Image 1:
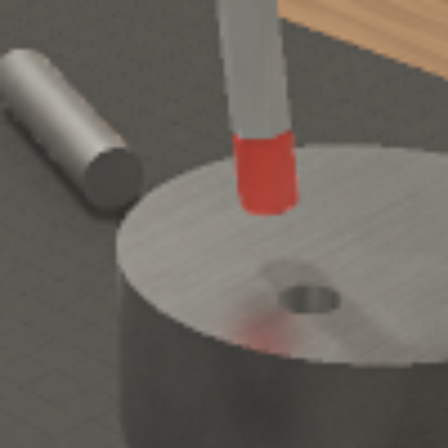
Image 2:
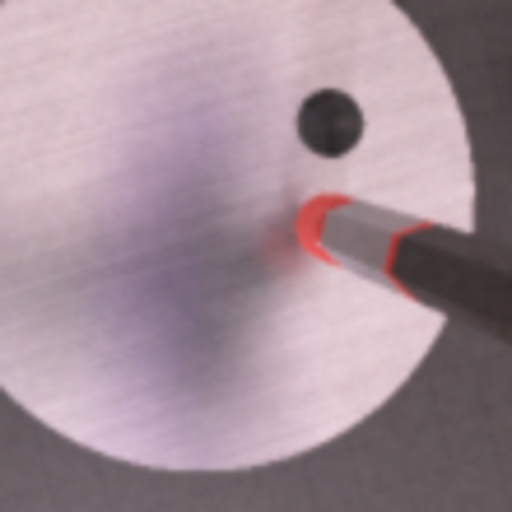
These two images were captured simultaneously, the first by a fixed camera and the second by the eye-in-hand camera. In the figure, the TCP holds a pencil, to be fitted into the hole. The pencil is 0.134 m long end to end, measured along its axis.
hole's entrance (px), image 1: (310, 299)
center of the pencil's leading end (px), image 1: (270, 207)
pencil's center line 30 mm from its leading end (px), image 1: (250, 30)
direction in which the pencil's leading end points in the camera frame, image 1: [0.07, 0.86, 0.50]
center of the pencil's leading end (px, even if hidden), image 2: (326, 224)
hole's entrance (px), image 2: (330, 123)
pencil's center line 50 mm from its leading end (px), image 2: (438, 266)
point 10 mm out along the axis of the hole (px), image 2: (344, 117)
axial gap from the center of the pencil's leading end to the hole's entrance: 9.3 mm
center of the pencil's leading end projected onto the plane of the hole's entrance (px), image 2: (314, 226)
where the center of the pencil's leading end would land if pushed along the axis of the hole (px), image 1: (269, 258)

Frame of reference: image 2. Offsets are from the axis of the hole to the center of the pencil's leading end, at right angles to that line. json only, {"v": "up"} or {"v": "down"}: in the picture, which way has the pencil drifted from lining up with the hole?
{"v": "down"}

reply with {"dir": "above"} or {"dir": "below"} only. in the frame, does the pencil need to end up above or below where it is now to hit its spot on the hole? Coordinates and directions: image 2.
{"dir": "above"}

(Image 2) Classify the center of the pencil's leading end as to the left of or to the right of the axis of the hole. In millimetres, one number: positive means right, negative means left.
-2.4

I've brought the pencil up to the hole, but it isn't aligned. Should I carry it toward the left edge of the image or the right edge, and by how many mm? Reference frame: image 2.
The right edge, 2.4 mm

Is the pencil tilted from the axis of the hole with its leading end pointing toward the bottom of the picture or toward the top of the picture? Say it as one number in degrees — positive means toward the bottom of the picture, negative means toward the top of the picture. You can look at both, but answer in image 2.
-7

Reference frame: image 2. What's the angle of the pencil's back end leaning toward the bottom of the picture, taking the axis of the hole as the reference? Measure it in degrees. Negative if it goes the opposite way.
7
